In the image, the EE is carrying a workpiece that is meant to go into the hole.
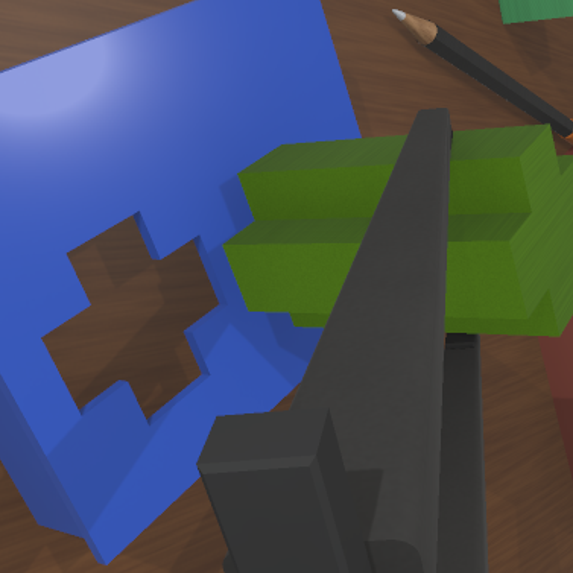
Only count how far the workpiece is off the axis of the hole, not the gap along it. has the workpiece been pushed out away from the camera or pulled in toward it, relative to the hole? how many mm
pushed out away from the camera, 32 mm
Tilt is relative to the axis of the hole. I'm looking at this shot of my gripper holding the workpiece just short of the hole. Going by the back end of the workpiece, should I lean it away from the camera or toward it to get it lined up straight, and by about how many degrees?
Toward the camera, 4°
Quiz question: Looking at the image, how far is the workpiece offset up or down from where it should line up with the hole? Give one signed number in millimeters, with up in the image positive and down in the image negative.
+20 mm
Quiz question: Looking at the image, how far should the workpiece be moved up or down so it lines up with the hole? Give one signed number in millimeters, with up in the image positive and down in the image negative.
-20 mm
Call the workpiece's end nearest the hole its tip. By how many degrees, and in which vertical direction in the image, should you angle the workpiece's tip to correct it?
2° up
